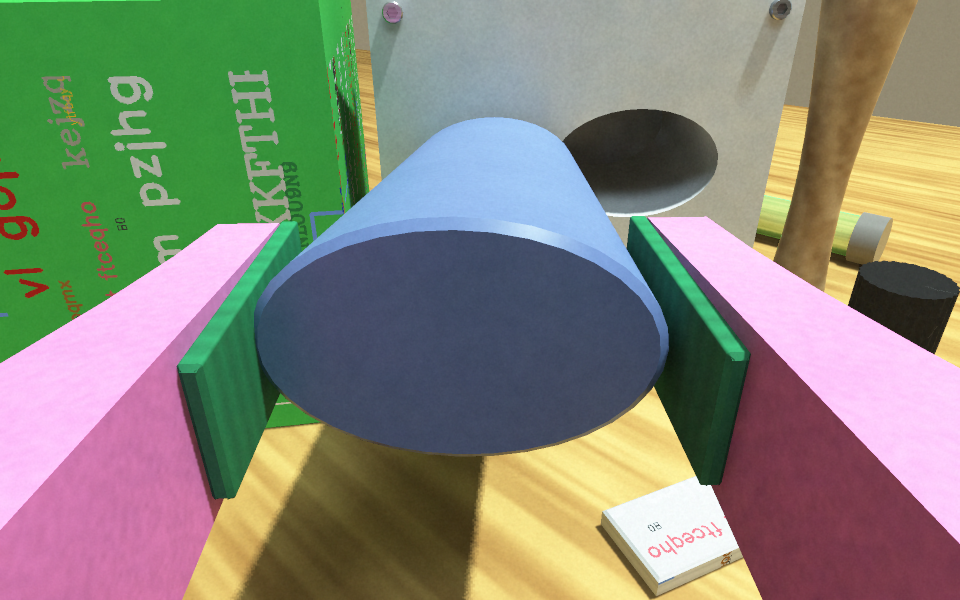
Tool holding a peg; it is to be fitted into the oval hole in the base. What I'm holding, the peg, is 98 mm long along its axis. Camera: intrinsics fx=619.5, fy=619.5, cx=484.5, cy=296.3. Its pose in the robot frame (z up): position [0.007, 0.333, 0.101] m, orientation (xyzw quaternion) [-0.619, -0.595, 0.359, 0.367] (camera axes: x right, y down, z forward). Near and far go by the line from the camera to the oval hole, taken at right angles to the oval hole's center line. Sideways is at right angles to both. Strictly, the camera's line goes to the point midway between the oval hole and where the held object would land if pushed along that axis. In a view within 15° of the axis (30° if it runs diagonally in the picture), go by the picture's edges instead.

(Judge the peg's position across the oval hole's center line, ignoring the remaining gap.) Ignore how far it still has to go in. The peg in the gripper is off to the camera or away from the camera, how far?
To the camera, 17.3 mm.
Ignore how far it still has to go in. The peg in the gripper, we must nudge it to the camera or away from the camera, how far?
Away from the camera, 17.3 mm.
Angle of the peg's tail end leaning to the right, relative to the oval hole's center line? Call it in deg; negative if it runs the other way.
0
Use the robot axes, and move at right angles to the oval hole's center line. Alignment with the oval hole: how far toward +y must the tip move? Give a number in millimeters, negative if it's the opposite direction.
34.0
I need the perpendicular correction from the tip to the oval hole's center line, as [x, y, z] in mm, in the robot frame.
[0.0, 34.0, -0.7]
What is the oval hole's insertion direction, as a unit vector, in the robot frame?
[-1.00, 0.00, 0.00]
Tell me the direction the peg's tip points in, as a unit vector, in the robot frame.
[-0.99, 0.08, -0.13]
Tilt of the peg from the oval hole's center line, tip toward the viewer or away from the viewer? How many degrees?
Away, 9°
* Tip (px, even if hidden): (494, 168)
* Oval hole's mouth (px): (634, 165)
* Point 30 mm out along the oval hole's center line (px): (672, 208)
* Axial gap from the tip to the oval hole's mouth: 3.1 mm
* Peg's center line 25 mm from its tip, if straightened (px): (500, 204)
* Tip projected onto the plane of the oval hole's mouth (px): (493, 164)
